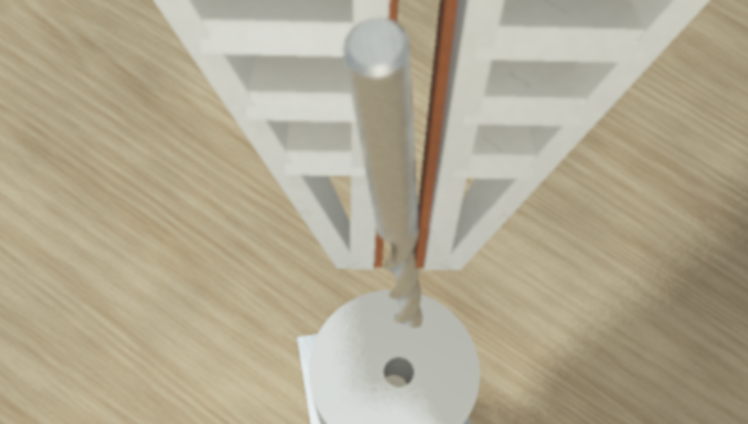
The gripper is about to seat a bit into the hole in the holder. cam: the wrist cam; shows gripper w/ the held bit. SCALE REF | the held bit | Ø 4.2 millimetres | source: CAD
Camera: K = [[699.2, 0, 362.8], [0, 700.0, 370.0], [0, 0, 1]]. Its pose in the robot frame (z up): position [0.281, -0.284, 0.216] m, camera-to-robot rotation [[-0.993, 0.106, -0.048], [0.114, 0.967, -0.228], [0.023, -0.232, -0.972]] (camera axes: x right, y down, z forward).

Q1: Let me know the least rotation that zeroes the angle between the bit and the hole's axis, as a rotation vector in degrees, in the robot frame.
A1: [0, -7, 0]

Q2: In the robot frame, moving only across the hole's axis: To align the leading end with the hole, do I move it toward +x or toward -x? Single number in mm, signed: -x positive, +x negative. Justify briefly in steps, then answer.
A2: Move to the right ≈ 0.7 mm, along [-0.99, 0.11, 0.00]
Move toward the bottom of the picture ≈ 1.0 mm, along [0.11, 0.99, 0.00]
x: 0.7 × -0.99 + 1.0 × 0.11 = -0.6 mm
=> 0.6

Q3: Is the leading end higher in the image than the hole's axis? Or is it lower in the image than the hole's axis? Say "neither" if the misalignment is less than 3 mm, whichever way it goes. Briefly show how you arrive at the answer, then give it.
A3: Leading end at [408, 320], hole at [398, 372]
Gap along the axis ≈ 28.5 mm
Pushed straight in, it lands at [395, 366]
Its miss has a component of 5.3 px toward the top of the picture
Scale that way ≈ 5.28 px/mm
Offset = 5.3 / 5.28 = 1.0 mm
=> neither

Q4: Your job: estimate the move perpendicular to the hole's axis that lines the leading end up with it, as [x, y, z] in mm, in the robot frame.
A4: [-0.6, 1.1, 0.0]

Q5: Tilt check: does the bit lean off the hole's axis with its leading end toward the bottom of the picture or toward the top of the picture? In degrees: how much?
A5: 1° up

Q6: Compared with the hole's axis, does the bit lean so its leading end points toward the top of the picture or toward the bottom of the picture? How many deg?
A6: 1° up
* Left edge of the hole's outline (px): [383, 371]
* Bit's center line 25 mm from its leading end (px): [400, 255]
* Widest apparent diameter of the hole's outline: 31 px
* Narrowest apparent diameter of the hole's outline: 30 px
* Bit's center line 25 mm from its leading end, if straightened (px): [427, 251]
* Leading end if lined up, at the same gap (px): [413, 326]
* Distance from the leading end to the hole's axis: 1.2 mm
